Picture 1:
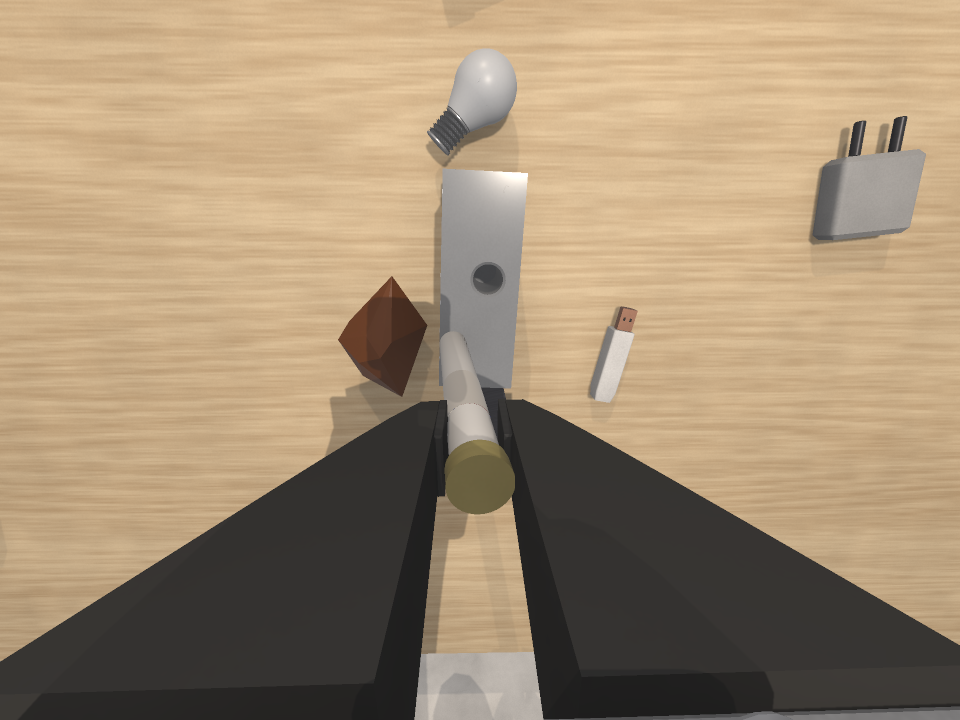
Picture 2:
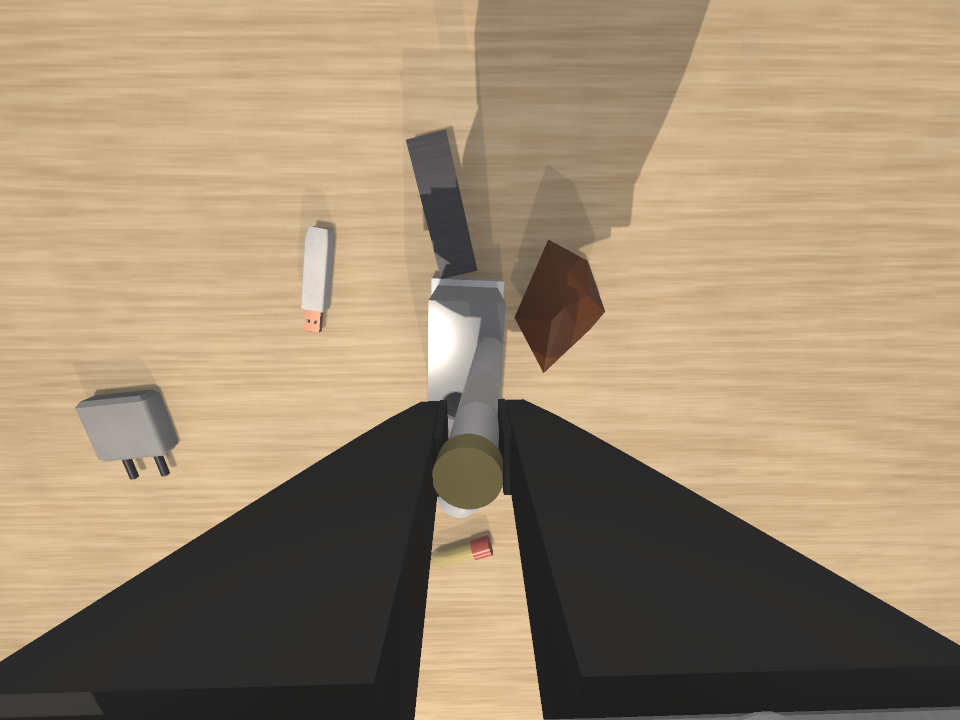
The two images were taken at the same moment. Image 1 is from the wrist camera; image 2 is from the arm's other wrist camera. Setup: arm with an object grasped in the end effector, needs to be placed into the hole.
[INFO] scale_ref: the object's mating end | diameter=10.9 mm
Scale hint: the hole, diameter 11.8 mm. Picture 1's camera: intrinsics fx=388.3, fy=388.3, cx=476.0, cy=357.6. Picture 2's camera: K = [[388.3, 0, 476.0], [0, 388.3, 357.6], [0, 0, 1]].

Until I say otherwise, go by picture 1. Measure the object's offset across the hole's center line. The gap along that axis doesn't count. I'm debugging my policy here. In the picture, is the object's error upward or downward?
Downward
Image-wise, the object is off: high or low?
Low
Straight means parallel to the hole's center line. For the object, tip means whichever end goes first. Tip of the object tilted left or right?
Left
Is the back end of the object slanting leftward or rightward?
It slants rightward.
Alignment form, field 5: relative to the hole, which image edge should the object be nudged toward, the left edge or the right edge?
Right edge
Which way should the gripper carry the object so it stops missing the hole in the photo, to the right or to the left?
It should carry it to the right.
